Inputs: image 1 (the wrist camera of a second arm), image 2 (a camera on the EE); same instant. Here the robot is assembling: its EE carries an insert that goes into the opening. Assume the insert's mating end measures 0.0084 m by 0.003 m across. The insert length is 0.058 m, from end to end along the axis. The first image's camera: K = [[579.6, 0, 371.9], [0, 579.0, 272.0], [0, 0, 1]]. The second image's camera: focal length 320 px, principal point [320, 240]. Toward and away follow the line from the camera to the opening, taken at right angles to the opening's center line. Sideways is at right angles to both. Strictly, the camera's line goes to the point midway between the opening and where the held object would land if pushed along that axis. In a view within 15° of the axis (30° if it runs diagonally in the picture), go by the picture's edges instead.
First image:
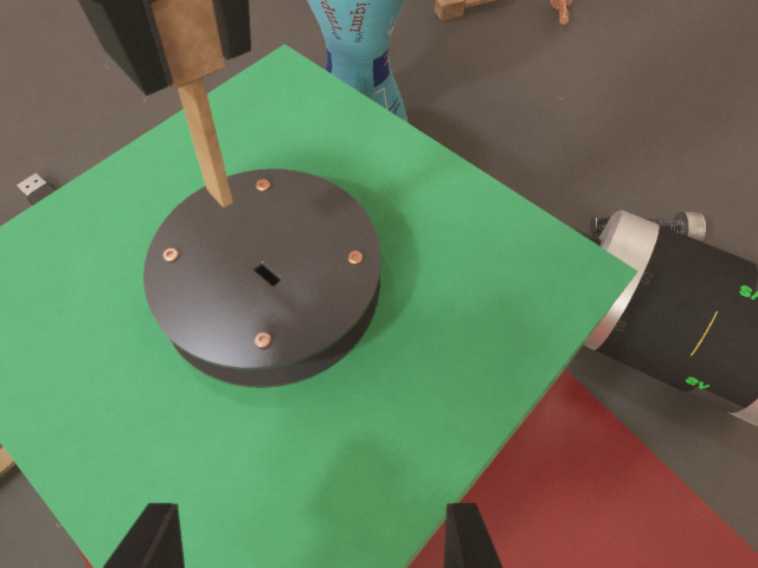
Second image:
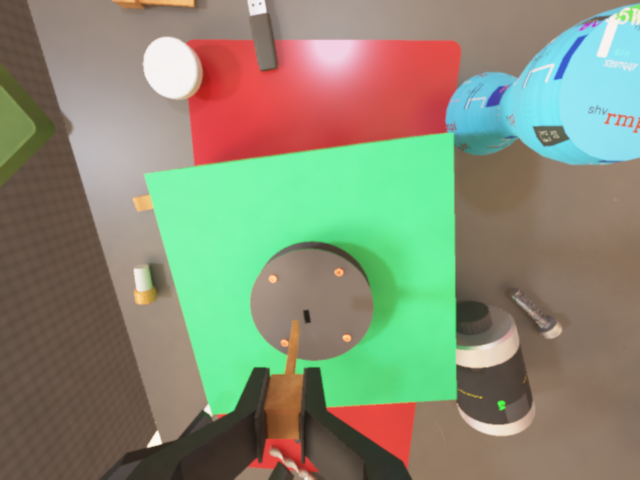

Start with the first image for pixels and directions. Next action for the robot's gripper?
Tilt the insert's back end 3° to the left, pivoting on its leading end. Roll it 7° anticlockwise, as seen from its back end. Move the insert 0.6 cm to the right and 0.9 cm nearer to the camera. Then guide it straight in.
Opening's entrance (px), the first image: [267, 273]
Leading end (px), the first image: [220, 196]
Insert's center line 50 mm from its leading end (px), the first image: [174, 23]
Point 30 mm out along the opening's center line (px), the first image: [249, 212]
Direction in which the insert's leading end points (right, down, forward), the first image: [-0.04, 0.56, 0.83]
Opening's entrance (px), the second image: [307, 316]
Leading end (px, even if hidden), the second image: [296, 326]
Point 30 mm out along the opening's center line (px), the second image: [301, 348]
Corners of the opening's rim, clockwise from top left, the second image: [303, 310], [308, 309], [311, 323], [305, 323]
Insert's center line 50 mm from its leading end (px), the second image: [285, 406]
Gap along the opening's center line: 2.8 cm
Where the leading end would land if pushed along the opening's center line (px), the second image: [302, 300]
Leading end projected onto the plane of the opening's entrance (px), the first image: [240, 255]
